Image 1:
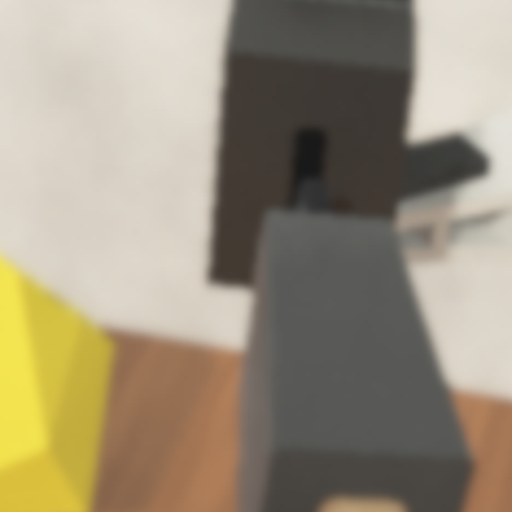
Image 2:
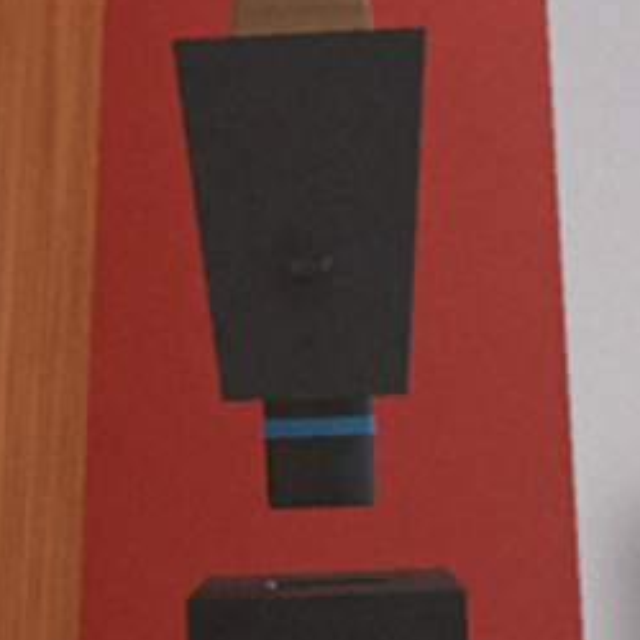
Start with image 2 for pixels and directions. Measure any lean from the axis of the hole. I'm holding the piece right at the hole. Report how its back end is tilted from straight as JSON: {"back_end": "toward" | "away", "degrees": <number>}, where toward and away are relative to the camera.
{"back_end": "toward", "degrees": 6}

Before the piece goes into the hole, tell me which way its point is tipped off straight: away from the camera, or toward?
Away
